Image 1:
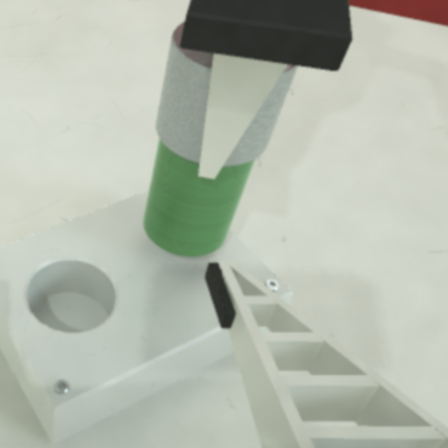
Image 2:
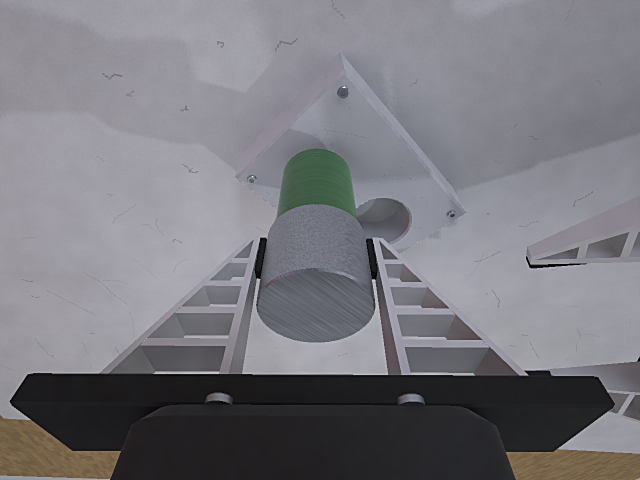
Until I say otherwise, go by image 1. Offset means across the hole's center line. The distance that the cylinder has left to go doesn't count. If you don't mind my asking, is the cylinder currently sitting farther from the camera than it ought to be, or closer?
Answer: farther
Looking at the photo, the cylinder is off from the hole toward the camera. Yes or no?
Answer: No
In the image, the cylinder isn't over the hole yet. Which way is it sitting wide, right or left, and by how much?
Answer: Right, 32.8 mm
